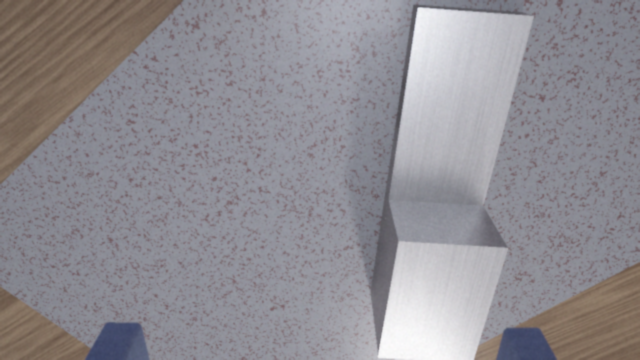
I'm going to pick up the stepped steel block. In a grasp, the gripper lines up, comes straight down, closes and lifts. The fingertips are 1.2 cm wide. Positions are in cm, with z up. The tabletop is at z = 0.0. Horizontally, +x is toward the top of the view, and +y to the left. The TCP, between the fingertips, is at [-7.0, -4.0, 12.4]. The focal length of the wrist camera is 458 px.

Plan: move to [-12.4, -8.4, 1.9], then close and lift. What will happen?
It's held firmly, and lifts cleanly.

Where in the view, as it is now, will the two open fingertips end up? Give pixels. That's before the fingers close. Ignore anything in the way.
[355, 250] and [498, 252]

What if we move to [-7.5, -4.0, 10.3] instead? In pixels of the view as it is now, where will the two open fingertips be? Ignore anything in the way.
[184, 292] and [461, 296]

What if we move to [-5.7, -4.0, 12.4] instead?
[135, 295] and [509, 300]
